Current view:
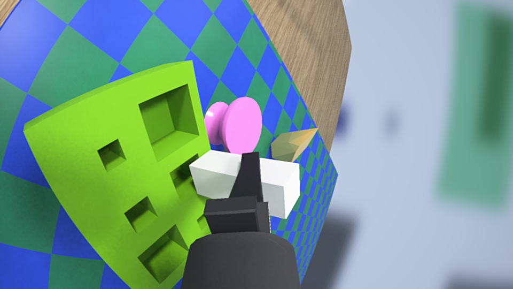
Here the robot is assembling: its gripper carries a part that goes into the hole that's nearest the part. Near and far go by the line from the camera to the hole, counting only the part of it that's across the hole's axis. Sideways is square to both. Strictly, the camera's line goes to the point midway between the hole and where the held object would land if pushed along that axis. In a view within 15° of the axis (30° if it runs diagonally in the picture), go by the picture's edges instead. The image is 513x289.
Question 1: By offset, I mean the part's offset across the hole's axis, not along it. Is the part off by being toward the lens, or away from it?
Away from the lens, 11 mm.
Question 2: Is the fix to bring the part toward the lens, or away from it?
Toward the lens, 11 mm.
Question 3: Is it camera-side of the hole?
No.
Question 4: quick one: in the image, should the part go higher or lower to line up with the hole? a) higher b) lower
b
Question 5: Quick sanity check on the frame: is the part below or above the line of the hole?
Above
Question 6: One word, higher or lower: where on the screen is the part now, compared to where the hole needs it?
higher
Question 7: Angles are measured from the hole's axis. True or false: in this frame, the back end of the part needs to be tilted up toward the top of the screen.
False
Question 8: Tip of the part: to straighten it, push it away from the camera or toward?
Away
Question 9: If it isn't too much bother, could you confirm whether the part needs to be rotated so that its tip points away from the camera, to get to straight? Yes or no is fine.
Yes
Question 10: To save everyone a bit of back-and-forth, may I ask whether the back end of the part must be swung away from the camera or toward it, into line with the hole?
Toward
